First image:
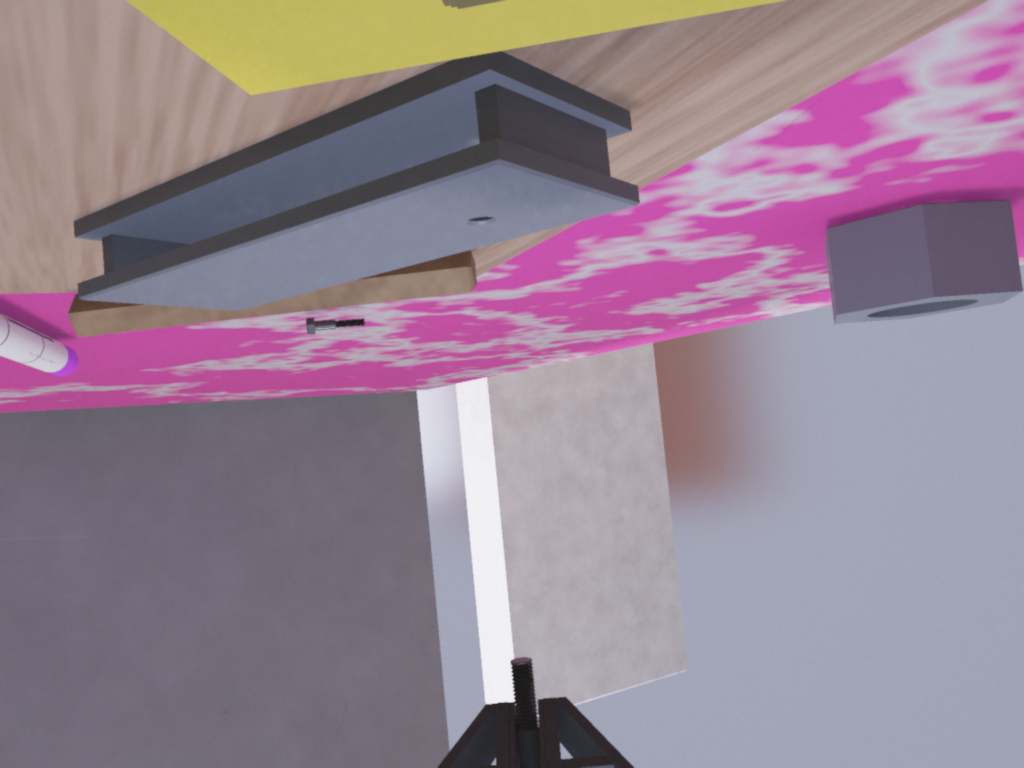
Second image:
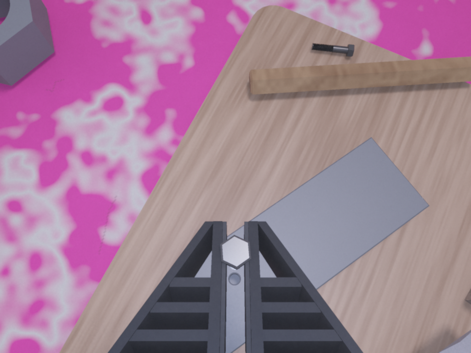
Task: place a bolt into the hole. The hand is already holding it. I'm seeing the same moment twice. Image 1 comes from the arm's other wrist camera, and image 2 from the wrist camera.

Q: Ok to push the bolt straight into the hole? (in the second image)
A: Yes. It's lined up and straight, so push it straight in.
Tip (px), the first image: (520, 659)
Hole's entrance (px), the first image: (481, 220)
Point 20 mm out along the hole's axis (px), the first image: (495, 370)
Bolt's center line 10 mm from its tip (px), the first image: (528, 739)
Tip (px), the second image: (235, 262)
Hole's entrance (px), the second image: (234, 278)
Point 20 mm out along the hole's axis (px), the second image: (234, 274)
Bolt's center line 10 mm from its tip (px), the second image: (235, 256)
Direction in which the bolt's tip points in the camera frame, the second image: [0.00, 0.29, 0.96]
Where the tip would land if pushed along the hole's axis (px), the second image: (235, 280)
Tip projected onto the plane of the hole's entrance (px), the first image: (478, 220)
